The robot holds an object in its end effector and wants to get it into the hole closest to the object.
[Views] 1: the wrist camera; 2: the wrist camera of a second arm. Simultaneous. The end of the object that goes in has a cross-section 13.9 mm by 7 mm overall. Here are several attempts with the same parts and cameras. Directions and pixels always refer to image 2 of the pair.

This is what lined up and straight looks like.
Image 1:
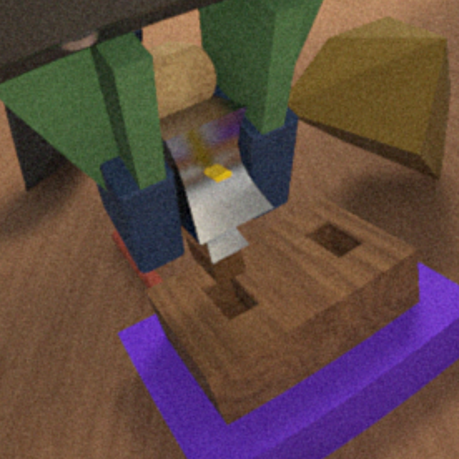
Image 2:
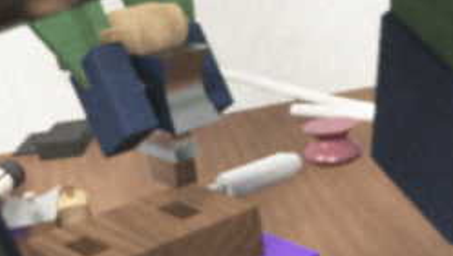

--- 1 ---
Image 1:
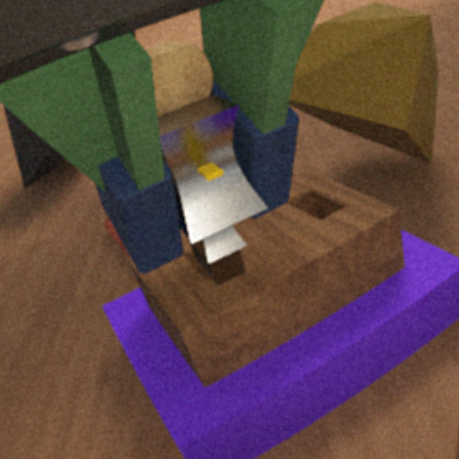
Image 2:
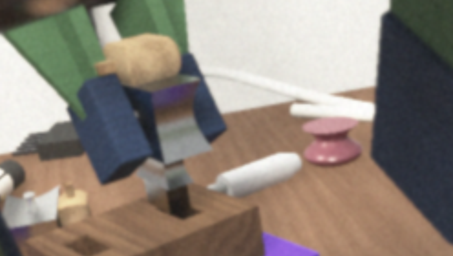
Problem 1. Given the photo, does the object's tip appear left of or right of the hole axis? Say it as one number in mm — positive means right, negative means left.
-2.9
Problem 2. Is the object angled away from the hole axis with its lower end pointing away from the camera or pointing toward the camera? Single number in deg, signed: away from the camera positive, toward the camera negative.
0
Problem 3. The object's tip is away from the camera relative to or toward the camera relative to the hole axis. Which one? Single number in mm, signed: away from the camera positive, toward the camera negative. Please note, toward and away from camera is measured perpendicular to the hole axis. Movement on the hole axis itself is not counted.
4.5
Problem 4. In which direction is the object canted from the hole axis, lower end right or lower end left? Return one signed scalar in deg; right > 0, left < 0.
0
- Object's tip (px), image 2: (169, 205)

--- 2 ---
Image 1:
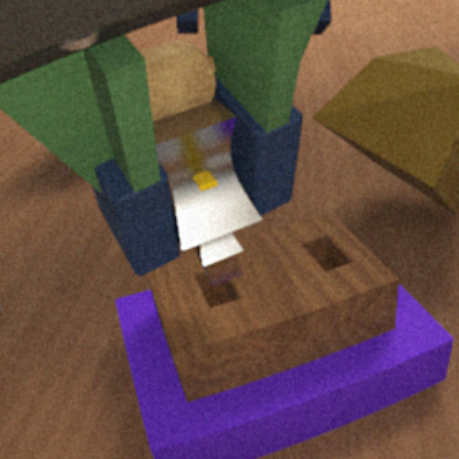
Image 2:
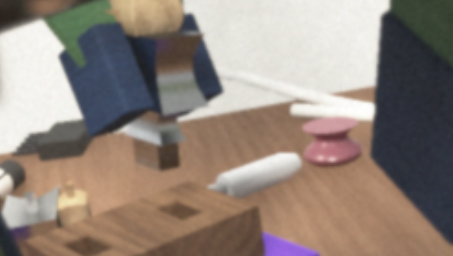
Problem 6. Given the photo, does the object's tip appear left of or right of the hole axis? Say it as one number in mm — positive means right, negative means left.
-4.1
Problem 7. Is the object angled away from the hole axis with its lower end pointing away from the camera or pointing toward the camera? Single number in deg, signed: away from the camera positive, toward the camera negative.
-2
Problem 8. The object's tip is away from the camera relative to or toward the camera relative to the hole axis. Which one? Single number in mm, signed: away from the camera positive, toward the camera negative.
7.7
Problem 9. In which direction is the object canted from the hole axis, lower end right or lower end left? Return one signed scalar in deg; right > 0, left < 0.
-6
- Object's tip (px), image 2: (157, 165)

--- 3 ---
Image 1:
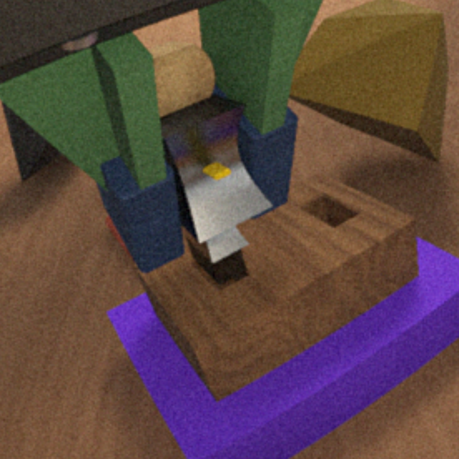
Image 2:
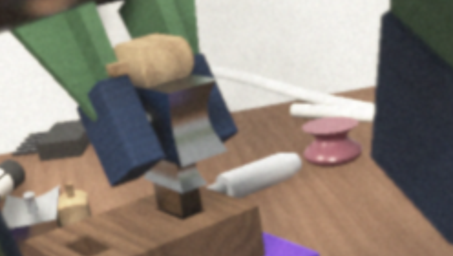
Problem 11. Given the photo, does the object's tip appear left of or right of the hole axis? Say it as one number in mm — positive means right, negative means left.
-0.1
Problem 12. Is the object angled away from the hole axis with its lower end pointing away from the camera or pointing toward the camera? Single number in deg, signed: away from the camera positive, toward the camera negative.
0
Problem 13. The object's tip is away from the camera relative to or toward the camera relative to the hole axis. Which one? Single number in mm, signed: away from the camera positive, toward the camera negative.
0.1
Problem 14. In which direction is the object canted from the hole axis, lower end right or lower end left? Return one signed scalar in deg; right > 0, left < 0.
0
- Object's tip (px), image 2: (179, 208)

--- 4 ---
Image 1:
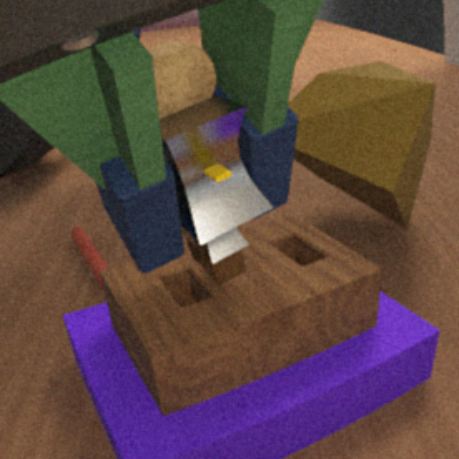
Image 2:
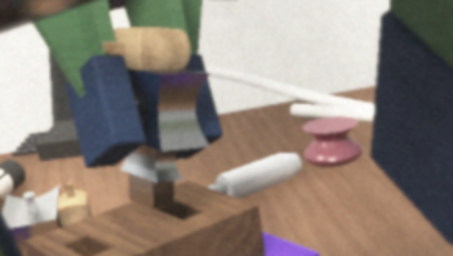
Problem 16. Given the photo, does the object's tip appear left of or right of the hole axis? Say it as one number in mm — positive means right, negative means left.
-7.9
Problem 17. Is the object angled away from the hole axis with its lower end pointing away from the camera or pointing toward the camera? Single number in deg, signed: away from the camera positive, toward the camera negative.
-6
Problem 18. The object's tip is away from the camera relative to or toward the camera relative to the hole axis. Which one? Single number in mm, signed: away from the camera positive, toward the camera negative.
-1.4
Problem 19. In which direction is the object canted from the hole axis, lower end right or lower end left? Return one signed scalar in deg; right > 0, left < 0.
-10
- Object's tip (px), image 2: (151, 203)
